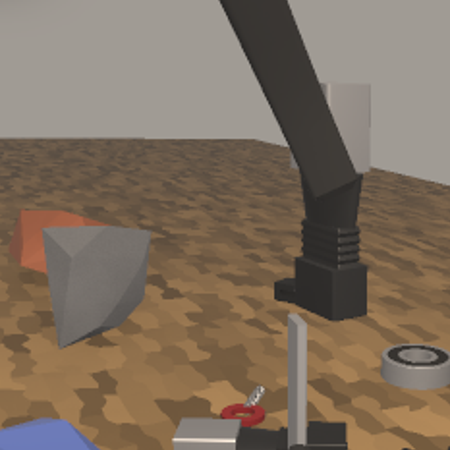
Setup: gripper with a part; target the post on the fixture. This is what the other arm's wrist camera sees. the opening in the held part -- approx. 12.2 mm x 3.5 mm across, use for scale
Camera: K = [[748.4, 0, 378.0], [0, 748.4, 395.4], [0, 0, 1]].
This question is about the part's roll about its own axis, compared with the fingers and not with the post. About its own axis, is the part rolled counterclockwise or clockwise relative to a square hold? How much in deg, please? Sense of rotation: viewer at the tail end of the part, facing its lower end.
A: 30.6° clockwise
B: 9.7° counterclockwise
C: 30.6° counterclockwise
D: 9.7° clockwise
C
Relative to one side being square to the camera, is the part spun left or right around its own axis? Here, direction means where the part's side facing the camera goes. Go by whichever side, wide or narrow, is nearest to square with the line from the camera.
Right
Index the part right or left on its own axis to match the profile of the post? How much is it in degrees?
16.1° left
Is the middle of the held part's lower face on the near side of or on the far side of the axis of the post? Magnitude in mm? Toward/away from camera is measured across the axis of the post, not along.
6.8 mm to the far side
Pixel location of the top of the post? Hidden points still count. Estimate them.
[297, 319]
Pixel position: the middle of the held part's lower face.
[330, 310]
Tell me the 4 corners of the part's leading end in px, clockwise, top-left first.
[294, 305], [327, 298], [368, 315], [333, 322]
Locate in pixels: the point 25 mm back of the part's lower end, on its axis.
[330, 229]
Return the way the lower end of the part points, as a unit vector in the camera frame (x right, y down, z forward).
[-0.02, 0.92, 0.40]
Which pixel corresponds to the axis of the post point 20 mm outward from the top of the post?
[297, 253]
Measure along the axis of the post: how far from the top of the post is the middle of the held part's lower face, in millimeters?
1.1 mm
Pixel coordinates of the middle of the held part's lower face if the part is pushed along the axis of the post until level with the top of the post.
[330, 313]
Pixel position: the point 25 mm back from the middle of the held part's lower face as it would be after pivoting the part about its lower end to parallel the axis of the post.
[332, 229]
